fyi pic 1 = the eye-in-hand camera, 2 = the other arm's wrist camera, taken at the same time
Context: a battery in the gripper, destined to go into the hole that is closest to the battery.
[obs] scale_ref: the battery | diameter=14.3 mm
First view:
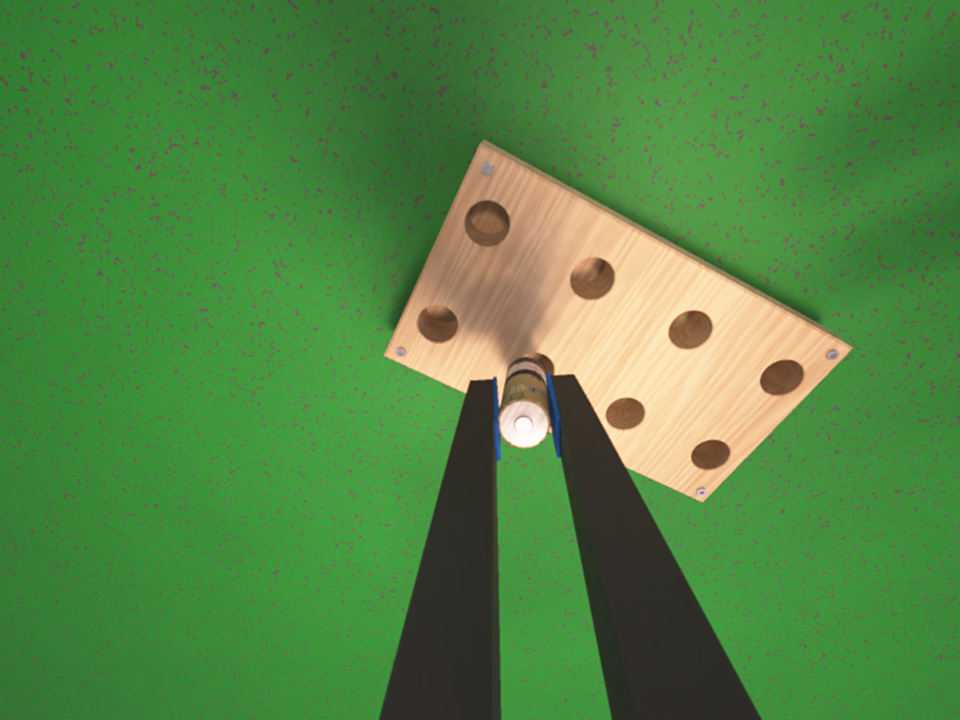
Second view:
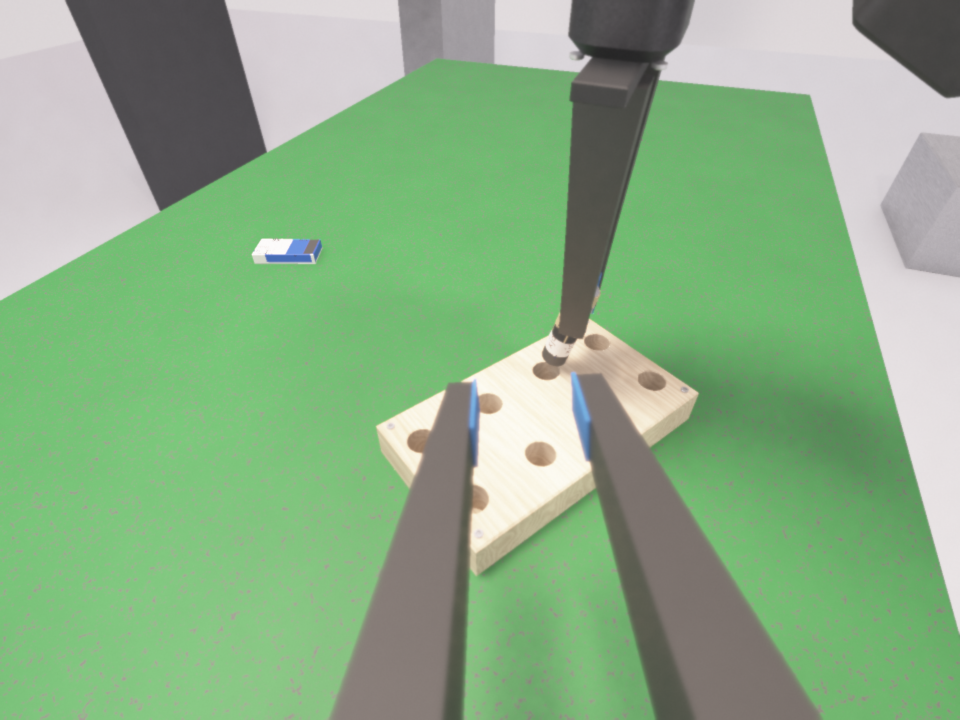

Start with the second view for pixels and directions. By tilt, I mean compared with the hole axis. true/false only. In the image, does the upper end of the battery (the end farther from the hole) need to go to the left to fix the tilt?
true

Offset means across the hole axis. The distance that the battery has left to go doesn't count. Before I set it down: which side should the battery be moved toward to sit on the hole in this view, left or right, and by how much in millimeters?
Left, 3.1 millimeters

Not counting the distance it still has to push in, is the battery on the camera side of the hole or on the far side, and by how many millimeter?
On the far side, 2.7 mm.
